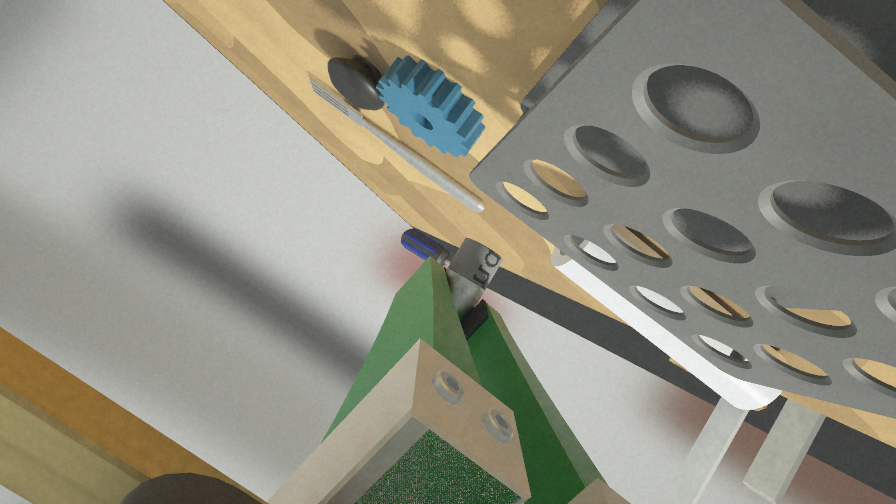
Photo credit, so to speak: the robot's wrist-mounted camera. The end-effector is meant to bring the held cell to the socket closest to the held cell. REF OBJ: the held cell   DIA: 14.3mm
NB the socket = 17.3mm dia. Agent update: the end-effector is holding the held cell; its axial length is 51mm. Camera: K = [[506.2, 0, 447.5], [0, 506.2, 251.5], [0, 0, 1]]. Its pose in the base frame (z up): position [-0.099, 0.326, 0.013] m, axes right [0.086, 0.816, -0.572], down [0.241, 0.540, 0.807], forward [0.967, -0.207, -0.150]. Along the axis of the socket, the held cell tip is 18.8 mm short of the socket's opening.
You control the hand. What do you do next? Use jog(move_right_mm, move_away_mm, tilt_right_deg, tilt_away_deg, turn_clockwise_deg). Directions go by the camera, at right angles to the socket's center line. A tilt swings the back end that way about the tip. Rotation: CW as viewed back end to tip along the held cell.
jog(1.3, -4.9, -4, -5, 0)
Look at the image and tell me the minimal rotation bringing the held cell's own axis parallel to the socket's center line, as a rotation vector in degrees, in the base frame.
[3, -6, 0]
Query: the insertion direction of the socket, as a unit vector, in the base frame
[0.00, 0.00, -1.00]
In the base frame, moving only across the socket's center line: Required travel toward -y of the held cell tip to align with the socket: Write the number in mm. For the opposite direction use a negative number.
-2.0
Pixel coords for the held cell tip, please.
[484, 248]
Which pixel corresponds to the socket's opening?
[521, 201]
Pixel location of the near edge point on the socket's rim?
[527, 194]
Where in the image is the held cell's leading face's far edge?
[483, 249]
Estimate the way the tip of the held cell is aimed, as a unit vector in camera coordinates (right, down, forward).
[0.51, -0.86, 0.07]
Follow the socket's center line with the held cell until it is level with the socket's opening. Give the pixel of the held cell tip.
[516, 202]
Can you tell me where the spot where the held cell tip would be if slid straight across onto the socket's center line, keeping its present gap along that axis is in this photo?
[489, 247]
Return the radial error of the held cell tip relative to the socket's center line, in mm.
5.1
